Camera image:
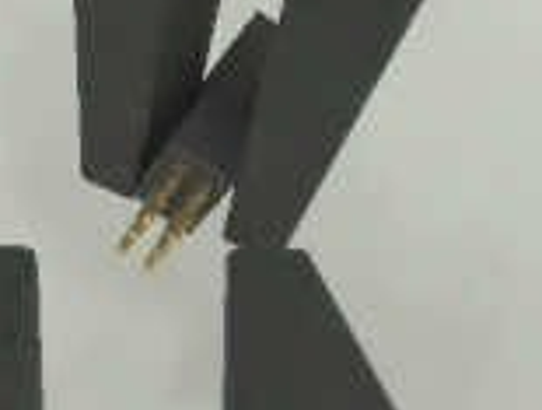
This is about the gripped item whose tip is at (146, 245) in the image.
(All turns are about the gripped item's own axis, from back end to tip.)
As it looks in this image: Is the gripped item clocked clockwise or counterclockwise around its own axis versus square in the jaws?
clockwise
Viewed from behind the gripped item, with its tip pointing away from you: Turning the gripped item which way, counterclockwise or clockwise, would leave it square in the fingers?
clockwise
